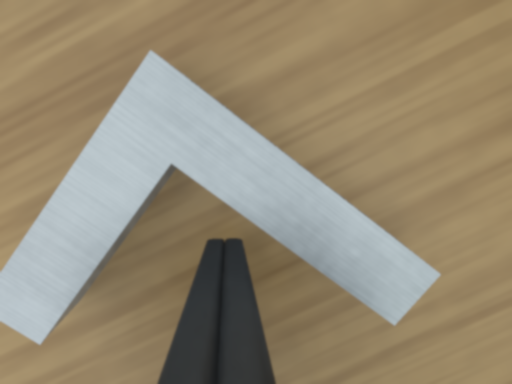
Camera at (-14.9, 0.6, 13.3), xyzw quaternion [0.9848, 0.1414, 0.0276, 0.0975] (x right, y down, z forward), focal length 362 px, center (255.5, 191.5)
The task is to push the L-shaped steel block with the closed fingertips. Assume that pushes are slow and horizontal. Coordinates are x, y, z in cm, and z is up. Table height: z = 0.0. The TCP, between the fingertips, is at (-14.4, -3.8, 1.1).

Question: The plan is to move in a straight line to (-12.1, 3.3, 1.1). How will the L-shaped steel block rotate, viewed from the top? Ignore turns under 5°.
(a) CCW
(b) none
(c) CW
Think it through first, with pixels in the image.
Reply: The push goes from (225, 244) to (353, 61).
In the image, it goes mostly up.
The center of mass is at (203, 203).
The push's line passes right of the center of mass.
Pushing up, right of the center of mass, turns it counterclockwise.
Answer: a

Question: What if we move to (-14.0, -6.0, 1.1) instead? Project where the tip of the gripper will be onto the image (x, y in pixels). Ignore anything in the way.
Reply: (218, 300)

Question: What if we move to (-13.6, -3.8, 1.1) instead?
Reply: (245, 250)

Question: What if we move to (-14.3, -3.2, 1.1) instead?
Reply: (231, 229)

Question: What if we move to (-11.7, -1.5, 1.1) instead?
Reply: (316, 203)
